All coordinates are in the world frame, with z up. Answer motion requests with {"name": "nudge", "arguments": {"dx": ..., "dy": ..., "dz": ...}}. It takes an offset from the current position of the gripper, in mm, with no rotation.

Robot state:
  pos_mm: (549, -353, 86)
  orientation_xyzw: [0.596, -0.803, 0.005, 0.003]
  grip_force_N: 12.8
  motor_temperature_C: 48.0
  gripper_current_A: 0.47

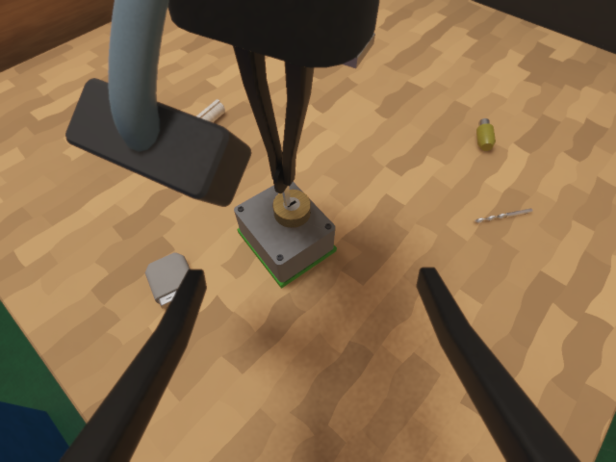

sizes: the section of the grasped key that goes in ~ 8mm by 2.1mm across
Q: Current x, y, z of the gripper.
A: (549, -353, 86)
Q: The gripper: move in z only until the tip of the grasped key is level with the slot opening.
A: {"name": "nudge", "arguments": {"dx": 0, "dy": 0, "dz": -1}}
